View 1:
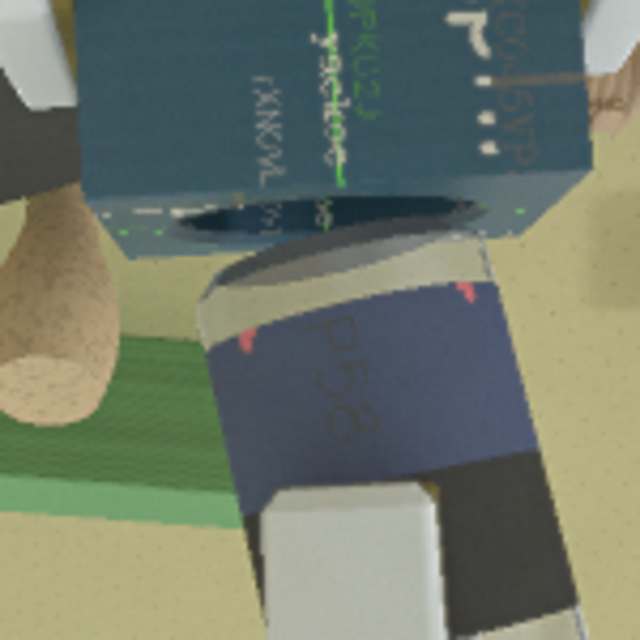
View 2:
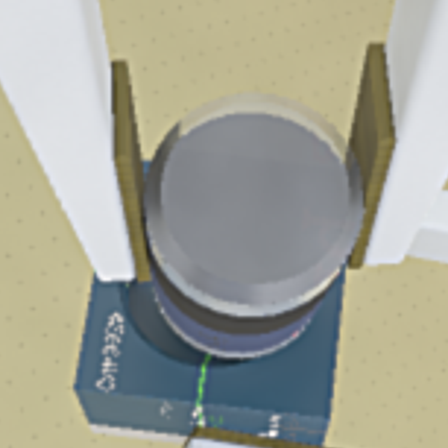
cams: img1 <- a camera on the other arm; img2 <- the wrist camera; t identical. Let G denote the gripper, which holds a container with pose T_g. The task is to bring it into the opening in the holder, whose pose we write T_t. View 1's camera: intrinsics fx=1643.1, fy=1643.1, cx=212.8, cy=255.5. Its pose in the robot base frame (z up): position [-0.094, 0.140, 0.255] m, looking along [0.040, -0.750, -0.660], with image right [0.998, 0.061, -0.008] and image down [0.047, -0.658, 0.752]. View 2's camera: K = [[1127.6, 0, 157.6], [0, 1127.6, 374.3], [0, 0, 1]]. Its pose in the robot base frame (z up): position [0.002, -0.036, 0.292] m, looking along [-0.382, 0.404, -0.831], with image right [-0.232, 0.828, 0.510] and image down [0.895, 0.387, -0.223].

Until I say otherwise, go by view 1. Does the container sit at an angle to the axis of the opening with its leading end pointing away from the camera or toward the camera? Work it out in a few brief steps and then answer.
If it were straight, the container would be seen about 83° from end-on
It's seen about 80° from end-on
Its tail end leans 83 - 80 = 3° toward the camera, so its leading end points away from the camera
So: Away
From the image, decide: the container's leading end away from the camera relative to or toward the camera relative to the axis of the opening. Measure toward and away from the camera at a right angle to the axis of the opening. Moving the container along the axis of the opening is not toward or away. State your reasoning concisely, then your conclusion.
View 1: leading end at (334, 253), opening at (324, 222)
View 2: leading end at (237, 276), opening at (212, 278)
Let g be the gap along the axis, d the offset away from view 1's camera, and s the offset to the right in view 1
s ≈ 0.6 mm
In view 1 it looks 2.7 mm out along the axis: 0.99 g + 0.14 d = 2.7
In view 2 it looks 3.8 mm across the axis (right is positive): -0.99 d - 0.13 s = 3.8
Solving: g = 3.3 mm, d = -3.9 mm
So: Toward
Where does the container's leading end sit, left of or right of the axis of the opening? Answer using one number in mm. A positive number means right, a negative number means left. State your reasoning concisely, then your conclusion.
Leading end at (334, 253), opening at (324, 222)
Gap along the axis ≈ 3.2 mm
Pushed straight in, it lands at (331, 215)
Its miss has a component of 7.4 px right
Scale that way ≈ 11.54 px/mm
Offset = 7.4 / 11.54 = 0.6 mm
So: 0.6
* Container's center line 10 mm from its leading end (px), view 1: (361, 366)
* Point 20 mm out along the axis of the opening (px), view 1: (339, 450)
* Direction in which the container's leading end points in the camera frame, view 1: [-0.22, -0.96, 0.19]
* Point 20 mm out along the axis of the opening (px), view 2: (209, 220)
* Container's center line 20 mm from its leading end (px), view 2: (245, 240)
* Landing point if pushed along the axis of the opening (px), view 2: (237, 284)
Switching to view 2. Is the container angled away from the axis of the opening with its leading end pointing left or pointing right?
Left
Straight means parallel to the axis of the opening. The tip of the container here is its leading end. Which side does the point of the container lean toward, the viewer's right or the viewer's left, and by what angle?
The viewer's left, 2°
